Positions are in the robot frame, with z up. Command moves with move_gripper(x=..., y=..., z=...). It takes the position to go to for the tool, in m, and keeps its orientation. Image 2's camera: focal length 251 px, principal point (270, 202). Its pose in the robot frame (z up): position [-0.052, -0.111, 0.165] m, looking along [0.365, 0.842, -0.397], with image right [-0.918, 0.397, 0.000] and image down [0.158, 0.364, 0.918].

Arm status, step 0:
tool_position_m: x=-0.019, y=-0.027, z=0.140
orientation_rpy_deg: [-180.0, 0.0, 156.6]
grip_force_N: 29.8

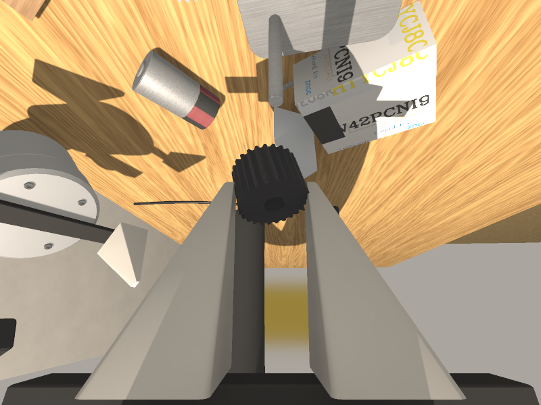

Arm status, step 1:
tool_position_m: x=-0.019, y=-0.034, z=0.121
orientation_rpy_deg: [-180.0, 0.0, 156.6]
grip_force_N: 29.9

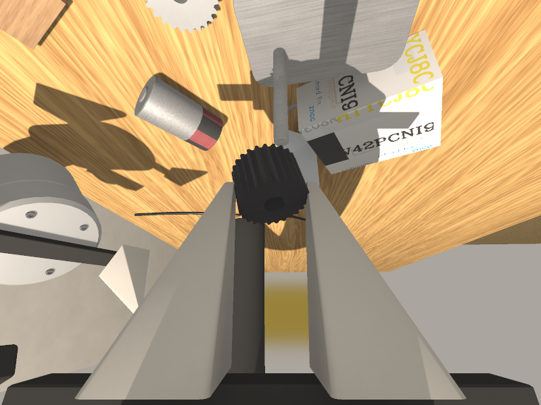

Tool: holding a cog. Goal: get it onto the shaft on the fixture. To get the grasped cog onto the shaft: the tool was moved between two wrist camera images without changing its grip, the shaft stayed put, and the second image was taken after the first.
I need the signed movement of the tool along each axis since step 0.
x=0.000, y=-0.007, z=-0.019

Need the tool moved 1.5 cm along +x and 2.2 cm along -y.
move_gripper(x=-0.004, y=-0.056, z=0.121)
